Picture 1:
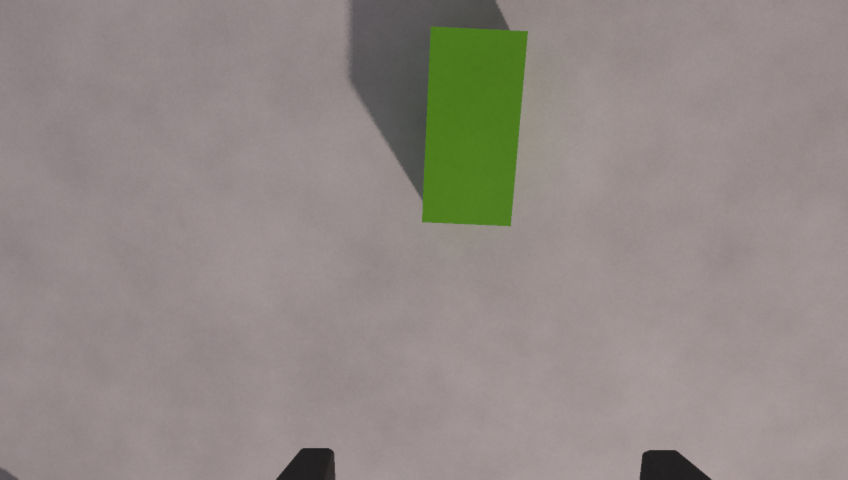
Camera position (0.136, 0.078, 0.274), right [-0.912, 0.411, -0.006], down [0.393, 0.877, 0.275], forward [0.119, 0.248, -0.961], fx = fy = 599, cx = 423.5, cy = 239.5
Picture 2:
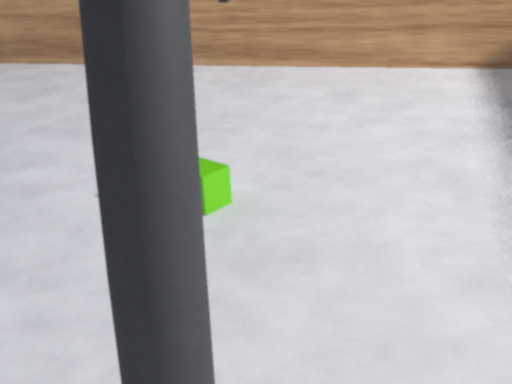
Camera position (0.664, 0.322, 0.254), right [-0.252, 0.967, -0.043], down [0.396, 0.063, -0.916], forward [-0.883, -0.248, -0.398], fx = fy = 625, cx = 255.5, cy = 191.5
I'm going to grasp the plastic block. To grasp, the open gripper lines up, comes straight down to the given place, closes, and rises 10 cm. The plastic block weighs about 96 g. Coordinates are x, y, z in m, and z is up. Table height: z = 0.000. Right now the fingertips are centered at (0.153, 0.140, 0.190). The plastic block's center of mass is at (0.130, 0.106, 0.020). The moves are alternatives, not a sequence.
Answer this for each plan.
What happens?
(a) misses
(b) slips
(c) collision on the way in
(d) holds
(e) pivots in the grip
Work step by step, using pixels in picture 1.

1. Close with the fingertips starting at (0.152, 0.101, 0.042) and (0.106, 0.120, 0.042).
Open fingertips: (415, 142) and (545, 139)
Their height above the table: 0.042 m
Way in: clear.
Between the pads: nothing. They close 0.002 m short of it.
Answer: a

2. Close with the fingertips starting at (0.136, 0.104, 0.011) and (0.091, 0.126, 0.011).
Open fingertips: (452, 124) and (567, 130)
Their height above the table: 0.011 m
Way in: a finger hits the plastic block at (454, 121).
Answer: c

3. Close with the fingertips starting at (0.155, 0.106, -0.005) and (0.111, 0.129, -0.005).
Open fingertips: (414, 144) and (522, 150)
Their height above the table: -0.005 m
Way in: a finger hits the table at (414, 138).
Answer: c

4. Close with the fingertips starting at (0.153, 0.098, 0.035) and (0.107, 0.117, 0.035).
Open fingertips: (409, 136) and (536, 132)
Their height above the table: 0.035 m
Way in: clear.
The fingers overlap it by 0.004 m from their tips.
Width at the pads: 0.036 m
Once gripped, the pads press on it about 5° from head-on.
Weight: about 96 g
Center of mass: (469, 126), 0.002 m horizontally from the middle of where it's gripped
The pads can hold that.
Answer: d

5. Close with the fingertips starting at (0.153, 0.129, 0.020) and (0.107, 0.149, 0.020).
Open fingertips: (440, 197) and (555, 197)
Their height above the table: 0.020 m
Way in: a finger hits the plastic block at (439, 198).
Answer: c
